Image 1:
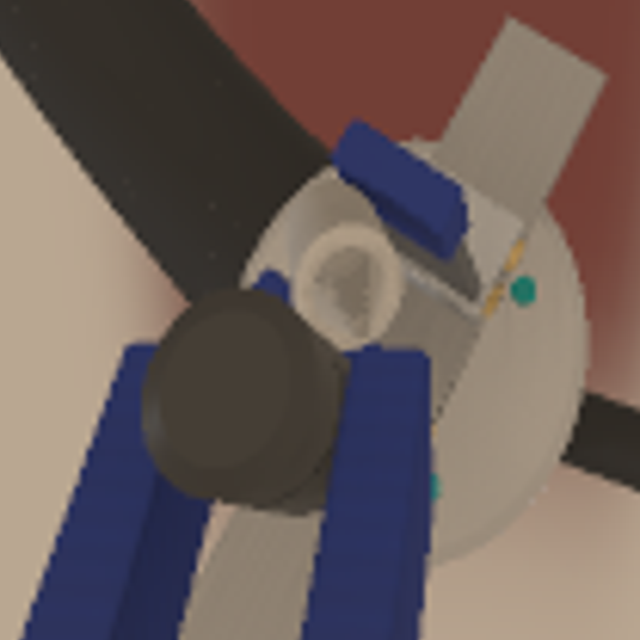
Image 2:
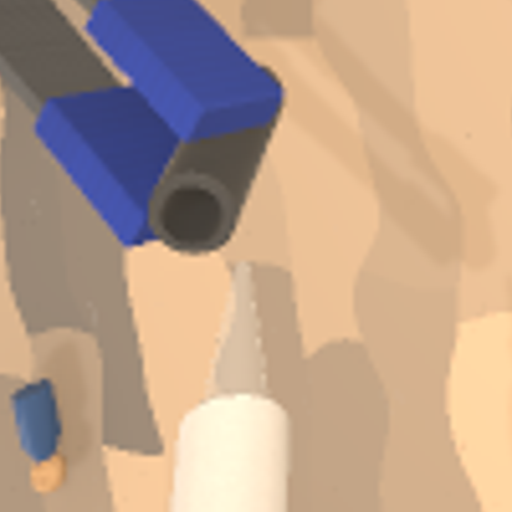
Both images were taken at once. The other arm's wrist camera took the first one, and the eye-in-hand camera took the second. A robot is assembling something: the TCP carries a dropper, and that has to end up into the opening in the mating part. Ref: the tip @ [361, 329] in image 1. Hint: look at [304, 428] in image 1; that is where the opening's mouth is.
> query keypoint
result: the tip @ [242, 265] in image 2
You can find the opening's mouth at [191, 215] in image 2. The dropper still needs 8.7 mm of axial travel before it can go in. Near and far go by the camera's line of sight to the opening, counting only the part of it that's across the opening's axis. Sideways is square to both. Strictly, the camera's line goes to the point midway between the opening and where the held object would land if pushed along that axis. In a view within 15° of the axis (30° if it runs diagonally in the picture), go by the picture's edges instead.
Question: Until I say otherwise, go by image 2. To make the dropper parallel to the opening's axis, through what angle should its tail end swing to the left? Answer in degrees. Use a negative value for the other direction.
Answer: +16
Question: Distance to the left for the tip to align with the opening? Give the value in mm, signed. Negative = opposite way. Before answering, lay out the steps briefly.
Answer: Tip at [242, 265], opening at [191, 215]
Gap along the axis ≈ 8.7 mm
Pushed straight in, it lands at [257, 225]
Its miss has a component of 64.3 px to the right
Scale that way ≈ 7.38 px/mm
Offset = 64.3 / 7.38 = 8.7 mm
Answer: +8.7
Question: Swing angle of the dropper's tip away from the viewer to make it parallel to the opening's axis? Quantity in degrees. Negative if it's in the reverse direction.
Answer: +15
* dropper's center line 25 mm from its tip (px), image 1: [345, 278]
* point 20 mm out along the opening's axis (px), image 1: [336, 444]
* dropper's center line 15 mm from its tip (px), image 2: [236, 378]
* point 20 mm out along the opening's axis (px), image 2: [145, 314]
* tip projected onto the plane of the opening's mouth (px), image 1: [350, 316]
